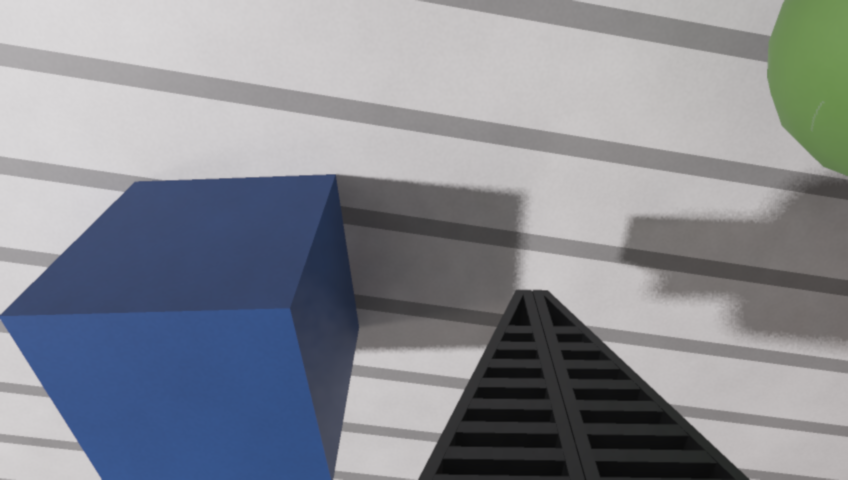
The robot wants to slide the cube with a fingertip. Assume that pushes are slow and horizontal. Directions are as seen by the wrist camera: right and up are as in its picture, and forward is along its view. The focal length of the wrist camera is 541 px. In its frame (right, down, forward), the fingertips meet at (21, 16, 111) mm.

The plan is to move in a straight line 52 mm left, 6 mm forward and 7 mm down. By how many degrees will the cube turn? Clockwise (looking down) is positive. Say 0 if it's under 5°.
0
